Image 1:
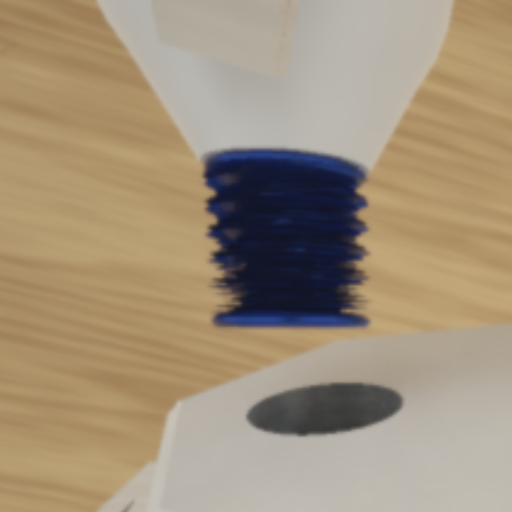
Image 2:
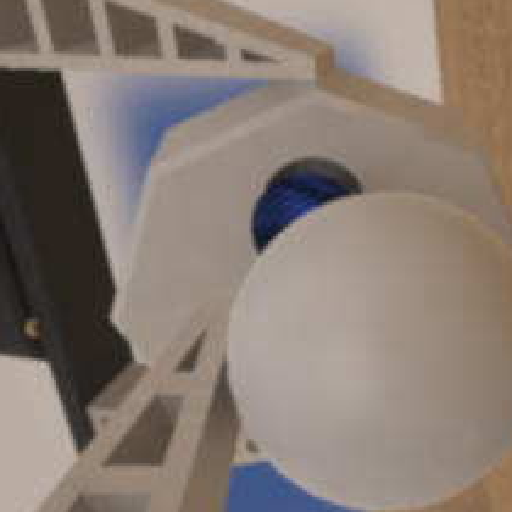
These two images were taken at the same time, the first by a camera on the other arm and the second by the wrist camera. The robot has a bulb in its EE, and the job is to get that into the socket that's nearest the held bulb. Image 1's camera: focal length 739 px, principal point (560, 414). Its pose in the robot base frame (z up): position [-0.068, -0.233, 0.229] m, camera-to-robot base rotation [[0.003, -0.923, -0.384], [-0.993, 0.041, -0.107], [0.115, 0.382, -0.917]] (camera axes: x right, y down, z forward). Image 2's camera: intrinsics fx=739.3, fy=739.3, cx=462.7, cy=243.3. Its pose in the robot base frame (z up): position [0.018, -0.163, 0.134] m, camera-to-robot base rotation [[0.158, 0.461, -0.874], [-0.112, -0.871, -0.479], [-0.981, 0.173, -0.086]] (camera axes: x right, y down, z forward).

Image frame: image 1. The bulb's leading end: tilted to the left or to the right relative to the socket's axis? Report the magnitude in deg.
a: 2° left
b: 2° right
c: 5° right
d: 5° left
d
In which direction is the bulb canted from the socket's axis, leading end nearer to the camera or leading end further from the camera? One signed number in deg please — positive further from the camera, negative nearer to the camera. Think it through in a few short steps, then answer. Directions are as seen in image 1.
If it were straight, the bulb would be seen about 76° from end-on
It's seen about 91° from end-on
Its back end leans 91 - 76 = 15° further from the camera, so its leading end points nearer to the camera
Answer: -15
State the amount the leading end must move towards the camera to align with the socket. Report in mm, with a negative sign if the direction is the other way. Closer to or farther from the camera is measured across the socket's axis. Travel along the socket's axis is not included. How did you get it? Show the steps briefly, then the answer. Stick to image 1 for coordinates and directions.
Image 1: leading end at (293, 327), socket at (327, 406)
Image 2: leading end at (302, 220), socket at (314, 205)
Let g be the gap along the axis, d the offset away from image 1's camera, and s the offset to the right in image 1
s ≈ -2.5 mm
In image 1 it looks 9.0 mm out along the axis: 0.94 g + 0.33 d = 9.0
In image 2 it looks -1.9 mm across the axis (right is positive): 0.92 d + 0.4 s = -1.9
Solving: g = 9.9 mm, d = -1.0 mm
Answer: -1.0
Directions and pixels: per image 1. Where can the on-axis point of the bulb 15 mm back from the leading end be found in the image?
(288, 186)
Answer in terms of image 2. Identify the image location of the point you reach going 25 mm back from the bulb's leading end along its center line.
(352, 293)
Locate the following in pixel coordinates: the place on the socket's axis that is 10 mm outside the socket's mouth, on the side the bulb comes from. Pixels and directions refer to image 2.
(314, 231)
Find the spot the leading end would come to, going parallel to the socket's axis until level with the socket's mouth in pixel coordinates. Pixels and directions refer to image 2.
(302, 195)
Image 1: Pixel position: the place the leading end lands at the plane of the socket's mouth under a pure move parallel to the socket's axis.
(305, 412)
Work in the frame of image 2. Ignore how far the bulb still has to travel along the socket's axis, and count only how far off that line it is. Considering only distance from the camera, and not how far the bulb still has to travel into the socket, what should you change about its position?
Move it farther from the camera
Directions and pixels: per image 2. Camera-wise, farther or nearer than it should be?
Nearer
